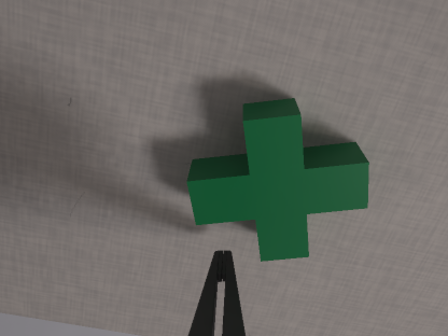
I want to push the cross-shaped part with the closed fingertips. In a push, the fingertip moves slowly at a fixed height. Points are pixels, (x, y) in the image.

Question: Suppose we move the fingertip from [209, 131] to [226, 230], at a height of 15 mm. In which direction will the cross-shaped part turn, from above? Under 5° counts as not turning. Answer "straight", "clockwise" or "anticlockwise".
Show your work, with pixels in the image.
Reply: In the image, it goes mostly down.
The center of mass is at [277, 182]. Projected to the push's height, it's at [278, 189].
The push's line passes left of the center of mass.
Pushing down, left of the center of mass, turns it counterclockwise.
Answer: anticlockwise
